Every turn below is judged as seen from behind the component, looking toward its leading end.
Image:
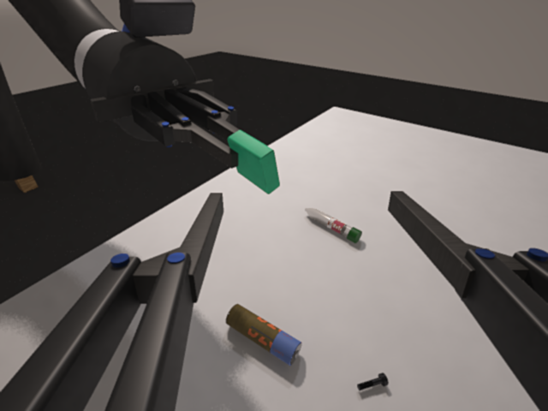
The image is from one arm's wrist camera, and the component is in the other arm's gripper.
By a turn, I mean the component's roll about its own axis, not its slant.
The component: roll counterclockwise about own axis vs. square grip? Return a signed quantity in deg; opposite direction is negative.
-17
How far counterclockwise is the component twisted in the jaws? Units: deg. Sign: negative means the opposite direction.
-17
